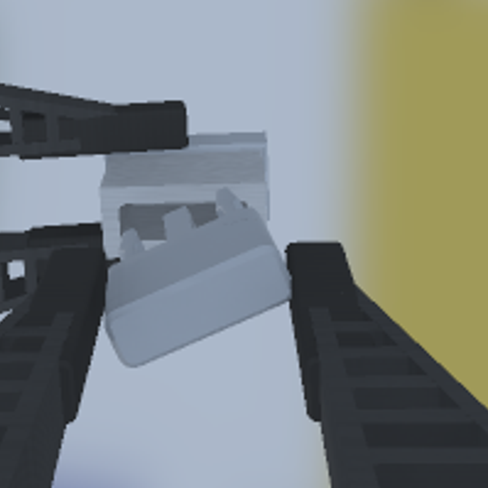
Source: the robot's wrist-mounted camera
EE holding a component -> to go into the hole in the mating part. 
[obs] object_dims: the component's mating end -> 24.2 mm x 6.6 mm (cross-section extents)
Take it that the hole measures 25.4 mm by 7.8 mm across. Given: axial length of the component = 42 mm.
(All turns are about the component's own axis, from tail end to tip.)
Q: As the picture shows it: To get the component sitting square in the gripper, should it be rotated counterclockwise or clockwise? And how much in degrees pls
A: clockwise, 21 degrees
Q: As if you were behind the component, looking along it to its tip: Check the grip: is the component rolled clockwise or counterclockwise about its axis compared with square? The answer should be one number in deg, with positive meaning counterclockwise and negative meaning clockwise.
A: 21
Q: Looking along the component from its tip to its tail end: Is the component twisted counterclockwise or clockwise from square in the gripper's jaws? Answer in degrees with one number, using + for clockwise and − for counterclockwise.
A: 21
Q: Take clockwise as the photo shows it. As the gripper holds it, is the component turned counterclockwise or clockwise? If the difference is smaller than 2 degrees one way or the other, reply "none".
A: counterclockwise
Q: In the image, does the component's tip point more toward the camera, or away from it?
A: away
